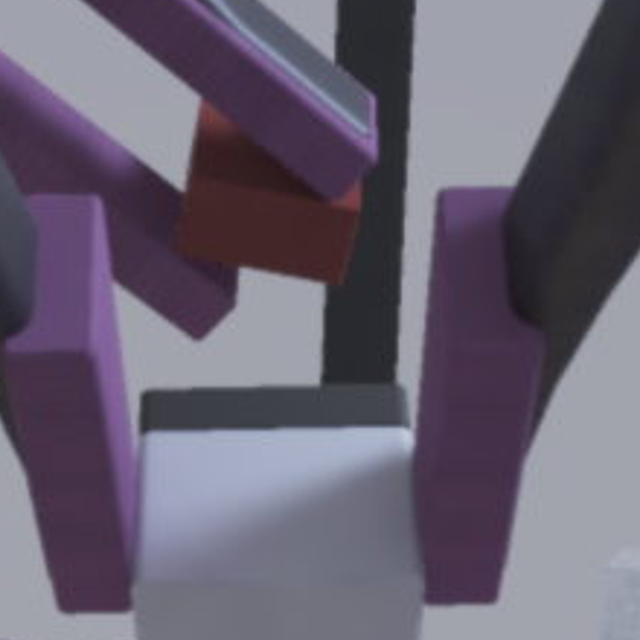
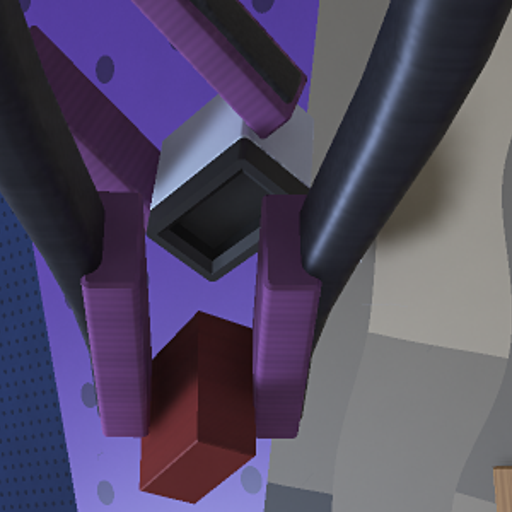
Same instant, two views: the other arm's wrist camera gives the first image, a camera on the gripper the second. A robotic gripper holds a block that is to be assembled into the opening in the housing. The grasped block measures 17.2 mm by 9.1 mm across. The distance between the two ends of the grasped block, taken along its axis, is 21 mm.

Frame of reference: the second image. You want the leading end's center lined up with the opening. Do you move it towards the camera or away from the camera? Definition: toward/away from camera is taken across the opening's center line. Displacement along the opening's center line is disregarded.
away
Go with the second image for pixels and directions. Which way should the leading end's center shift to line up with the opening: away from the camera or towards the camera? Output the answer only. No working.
away
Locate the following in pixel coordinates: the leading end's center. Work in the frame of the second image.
(197, 347)
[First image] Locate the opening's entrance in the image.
(274, 451)
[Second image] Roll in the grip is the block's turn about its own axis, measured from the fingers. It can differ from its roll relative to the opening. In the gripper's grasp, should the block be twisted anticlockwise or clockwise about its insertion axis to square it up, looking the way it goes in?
Anticlockwise
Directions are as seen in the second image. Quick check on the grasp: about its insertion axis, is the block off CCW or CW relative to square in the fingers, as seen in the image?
CW
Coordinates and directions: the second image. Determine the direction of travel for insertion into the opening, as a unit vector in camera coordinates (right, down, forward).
[0.07, -0.79, 0.61]
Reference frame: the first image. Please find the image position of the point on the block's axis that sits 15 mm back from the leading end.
(271, 165)
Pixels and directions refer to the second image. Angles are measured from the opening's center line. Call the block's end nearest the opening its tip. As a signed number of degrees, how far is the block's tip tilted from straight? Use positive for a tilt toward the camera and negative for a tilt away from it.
+7°
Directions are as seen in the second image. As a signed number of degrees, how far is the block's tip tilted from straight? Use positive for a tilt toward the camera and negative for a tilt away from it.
+7°
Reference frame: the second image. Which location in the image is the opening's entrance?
(226, 223)
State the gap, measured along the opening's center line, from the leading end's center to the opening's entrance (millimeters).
29.1 mm
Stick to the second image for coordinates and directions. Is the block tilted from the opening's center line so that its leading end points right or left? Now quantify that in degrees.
left, 6°
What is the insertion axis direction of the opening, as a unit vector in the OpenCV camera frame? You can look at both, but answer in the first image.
[0.02, 0.75, -0.66]
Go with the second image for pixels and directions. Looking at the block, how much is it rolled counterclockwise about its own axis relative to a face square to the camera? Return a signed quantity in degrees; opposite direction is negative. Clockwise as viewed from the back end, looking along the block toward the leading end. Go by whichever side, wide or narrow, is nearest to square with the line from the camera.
-28
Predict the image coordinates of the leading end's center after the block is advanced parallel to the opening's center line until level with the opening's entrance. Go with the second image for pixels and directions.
(214, 213)
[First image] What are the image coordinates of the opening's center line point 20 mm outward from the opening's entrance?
(271, 312)
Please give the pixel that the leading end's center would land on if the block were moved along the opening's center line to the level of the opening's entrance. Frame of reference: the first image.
(271, 428)
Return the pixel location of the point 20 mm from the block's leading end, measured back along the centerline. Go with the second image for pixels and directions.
(196, 467)
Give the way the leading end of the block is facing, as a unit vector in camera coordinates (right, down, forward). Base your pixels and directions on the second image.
[-0.01, -0.87, 0.49]
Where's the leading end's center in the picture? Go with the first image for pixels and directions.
(267, 232)
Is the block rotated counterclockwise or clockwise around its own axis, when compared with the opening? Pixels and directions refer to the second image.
counterclockwise
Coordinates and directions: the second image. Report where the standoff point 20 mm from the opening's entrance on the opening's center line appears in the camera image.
(215, 313)
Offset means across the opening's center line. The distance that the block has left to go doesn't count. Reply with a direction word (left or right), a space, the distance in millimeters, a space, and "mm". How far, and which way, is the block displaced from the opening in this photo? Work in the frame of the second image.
left 2.1 mm
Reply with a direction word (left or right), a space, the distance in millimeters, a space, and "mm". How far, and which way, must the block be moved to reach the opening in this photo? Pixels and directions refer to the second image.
right 2.1 mm
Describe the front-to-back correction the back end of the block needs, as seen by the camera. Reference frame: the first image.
Leaning toward the camera
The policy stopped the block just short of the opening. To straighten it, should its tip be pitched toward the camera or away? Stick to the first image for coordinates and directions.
Its tip should be pitched away from the camera.
